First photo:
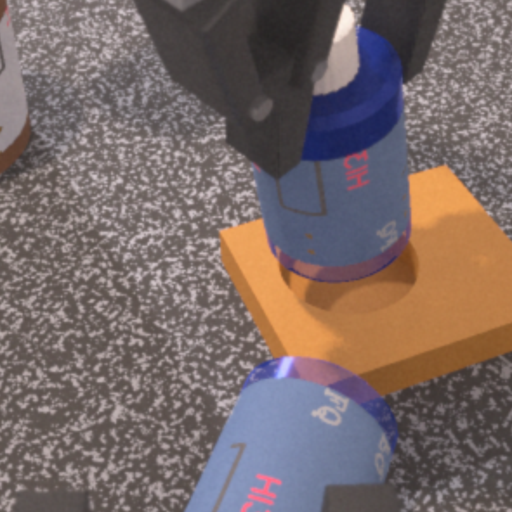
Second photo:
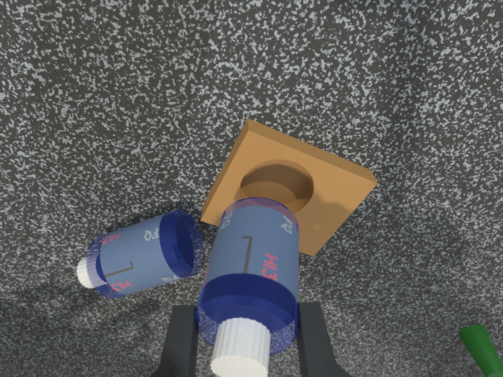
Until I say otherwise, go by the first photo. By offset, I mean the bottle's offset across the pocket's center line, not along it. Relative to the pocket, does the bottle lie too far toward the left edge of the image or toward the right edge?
It lies too far toward the left edge.

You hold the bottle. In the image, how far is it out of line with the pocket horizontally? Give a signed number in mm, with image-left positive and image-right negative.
+2.6 mm

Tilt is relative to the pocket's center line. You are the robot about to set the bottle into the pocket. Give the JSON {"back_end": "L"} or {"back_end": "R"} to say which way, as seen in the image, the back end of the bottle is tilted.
{"back_end": "L"}

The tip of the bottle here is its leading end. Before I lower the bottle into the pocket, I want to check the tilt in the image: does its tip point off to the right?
Yes

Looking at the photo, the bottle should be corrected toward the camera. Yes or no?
No

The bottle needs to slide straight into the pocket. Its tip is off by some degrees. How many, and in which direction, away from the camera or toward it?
6 degrees, away from the camera.

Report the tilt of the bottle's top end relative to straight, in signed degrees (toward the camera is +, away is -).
+6°
